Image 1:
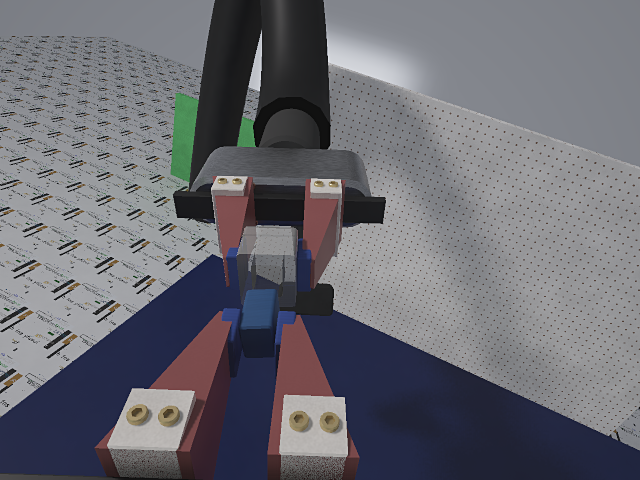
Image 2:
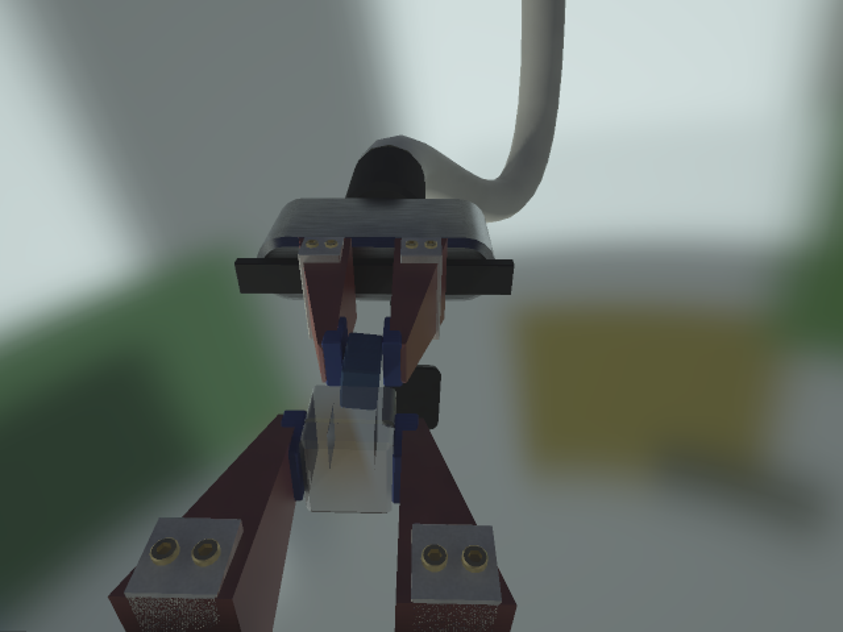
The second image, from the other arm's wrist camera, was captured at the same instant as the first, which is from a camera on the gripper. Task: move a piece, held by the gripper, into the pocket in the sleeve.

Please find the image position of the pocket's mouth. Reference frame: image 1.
[267, 281]
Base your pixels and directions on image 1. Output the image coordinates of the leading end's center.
[264, 303]
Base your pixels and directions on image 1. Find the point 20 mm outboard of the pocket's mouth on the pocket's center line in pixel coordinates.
[262, 313]
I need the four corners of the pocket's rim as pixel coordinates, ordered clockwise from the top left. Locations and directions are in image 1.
[250, 265], [282, 265], [282, 297], [253, 296]
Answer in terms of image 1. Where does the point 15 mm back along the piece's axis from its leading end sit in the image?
[259, 329]
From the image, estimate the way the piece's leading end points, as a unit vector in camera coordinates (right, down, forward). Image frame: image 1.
[0.00, -0.56, 0.83]
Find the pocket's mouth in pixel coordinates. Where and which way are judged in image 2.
[355, 422]
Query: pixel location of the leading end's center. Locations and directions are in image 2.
[359, 391]
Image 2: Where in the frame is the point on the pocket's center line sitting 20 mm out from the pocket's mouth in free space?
[361, 381]
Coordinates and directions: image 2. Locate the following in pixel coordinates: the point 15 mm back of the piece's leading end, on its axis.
[363, 363]
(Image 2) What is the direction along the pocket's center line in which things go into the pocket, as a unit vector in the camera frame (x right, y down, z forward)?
[0.00, 0.55, -0.83]
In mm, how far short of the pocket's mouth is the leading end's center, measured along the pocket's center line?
12 mm
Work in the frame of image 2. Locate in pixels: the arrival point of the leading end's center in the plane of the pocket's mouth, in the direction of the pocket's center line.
[355, 417]
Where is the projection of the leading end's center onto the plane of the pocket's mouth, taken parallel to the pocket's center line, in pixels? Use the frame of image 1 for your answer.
[267, 285]
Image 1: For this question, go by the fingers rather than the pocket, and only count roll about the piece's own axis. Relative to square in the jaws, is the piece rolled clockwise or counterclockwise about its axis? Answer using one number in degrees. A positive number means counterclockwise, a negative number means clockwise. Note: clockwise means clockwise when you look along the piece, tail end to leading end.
7
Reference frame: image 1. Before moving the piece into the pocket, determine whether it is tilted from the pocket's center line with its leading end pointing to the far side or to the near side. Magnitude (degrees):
0°
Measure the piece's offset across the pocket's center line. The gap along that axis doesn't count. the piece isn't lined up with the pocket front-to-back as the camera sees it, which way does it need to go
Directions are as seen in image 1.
forward, toward the camera
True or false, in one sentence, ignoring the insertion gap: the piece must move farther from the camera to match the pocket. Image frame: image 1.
False, it must not move farther from the camera.
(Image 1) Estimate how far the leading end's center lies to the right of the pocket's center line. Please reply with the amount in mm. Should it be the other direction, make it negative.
0
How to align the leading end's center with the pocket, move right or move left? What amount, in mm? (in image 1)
0 mm
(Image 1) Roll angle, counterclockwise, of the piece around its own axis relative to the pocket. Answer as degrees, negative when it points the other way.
5
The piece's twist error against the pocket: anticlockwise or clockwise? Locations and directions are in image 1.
The twist error is anticlockwise.
